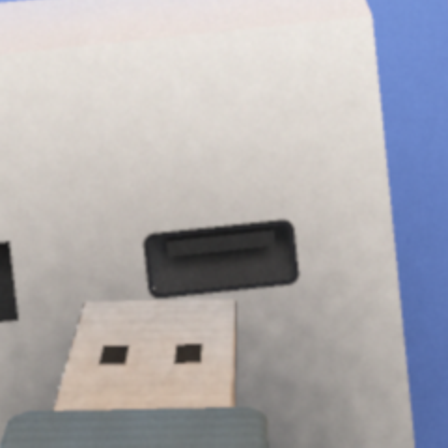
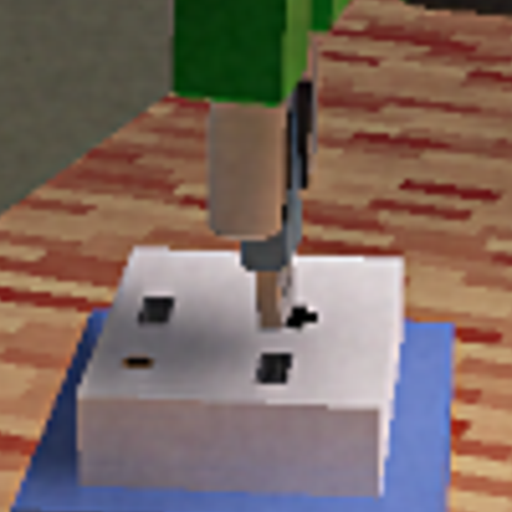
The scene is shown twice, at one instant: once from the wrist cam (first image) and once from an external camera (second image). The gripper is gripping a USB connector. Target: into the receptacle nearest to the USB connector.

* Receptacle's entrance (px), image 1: [221, 259]
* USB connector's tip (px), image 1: [160, 325]
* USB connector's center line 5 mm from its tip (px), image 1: [152, 375]
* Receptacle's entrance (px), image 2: [274, 368]
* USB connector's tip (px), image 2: [277, 316]
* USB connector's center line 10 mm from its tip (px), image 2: [273, 264]
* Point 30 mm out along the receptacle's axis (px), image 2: [274, 209]
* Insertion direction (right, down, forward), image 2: [-0.03, 0.90, 0.44]
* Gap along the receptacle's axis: 8 mm
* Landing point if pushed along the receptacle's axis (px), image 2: [277, 358]
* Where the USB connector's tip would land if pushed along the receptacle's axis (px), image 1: [172, 262]
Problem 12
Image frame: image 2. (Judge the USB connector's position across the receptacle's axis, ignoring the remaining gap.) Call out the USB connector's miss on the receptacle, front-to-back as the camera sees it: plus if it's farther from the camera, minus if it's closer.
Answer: +4 mm
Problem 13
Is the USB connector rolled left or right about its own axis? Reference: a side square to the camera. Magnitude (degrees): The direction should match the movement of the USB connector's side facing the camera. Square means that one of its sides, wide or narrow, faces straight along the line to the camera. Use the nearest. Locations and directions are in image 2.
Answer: Unclear from this view: probably between 20° left and 16° right. A closer look or another angle would help.
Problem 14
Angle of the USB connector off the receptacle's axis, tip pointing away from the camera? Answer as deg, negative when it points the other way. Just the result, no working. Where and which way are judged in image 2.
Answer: 0
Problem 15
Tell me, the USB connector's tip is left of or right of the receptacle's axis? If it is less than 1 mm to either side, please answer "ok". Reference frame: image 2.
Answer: ok
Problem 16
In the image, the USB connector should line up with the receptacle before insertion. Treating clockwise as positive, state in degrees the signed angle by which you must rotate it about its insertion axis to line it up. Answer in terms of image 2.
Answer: -6°
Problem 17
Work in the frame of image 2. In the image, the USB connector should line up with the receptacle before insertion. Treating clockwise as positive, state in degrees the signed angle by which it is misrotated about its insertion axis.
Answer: +6°
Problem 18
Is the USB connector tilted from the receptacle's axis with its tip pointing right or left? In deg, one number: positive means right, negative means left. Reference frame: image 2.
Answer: 3
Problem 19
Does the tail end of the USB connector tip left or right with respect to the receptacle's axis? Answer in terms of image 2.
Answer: Left
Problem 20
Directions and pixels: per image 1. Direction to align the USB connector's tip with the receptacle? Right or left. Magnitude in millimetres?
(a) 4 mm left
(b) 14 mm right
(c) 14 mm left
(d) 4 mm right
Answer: d
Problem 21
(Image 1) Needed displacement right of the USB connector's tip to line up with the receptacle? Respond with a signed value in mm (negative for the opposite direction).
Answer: 4
